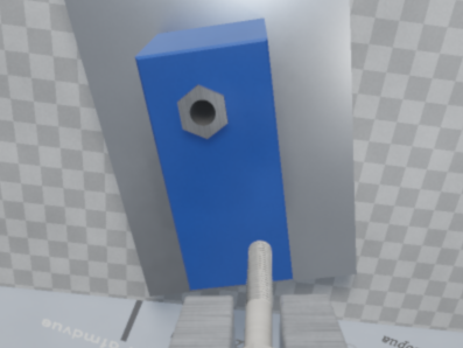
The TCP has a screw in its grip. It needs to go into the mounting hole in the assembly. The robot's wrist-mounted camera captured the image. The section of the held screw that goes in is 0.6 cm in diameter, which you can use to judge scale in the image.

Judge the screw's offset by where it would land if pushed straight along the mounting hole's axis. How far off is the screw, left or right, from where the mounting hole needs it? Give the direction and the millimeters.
18 mm right
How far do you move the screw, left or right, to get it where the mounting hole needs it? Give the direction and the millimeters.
18 mm left
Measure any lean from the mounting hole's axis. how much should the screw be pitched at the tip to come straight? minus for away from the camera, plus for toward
-4°
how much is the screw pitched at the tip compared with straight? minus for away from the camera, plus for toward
+4°
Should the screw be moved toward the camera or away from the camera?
toward the camera
